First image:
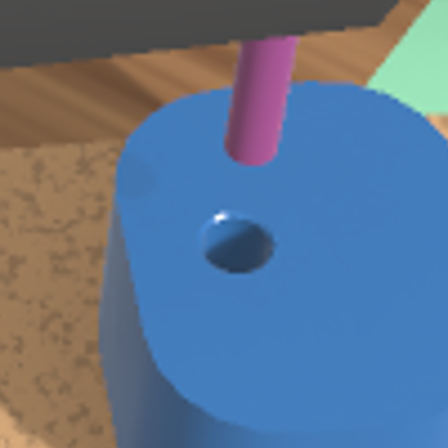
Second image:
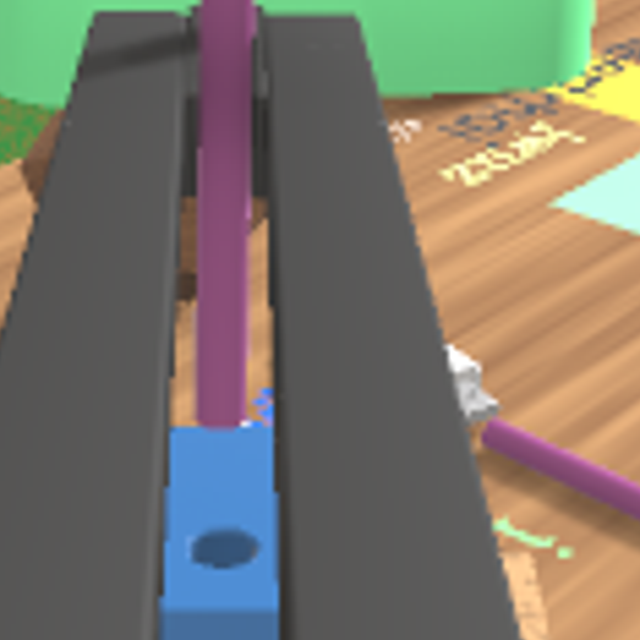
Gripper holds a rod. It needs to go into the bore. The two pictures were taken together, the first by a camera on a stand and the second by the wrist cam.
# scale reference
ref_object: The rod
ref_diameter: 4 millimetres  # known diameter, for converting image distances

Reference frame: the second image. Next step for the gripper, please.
It's lined up and straight, so guide it straight in.
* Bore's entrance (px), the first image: (235, 243)
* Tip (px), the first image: (250, 144)
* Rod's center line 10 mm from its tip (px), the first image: (265, 58)
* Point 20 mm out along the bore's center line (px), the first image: (264, 76)
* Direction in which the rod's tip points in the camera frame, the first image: [-0.01, 0.58, 0.81]
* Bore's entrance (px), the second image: (222, 547)
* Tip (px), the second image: (220, 417)
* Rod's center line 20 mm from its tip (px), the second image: (223, 182)
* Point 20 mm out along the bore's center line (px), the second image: (225, 322)
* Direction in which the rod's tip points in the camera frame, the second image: [-0.04, 0.93, 0.35]
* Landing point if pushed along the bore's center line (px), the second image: (218, 547)
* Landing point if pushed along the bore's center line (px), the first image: (234, 240)
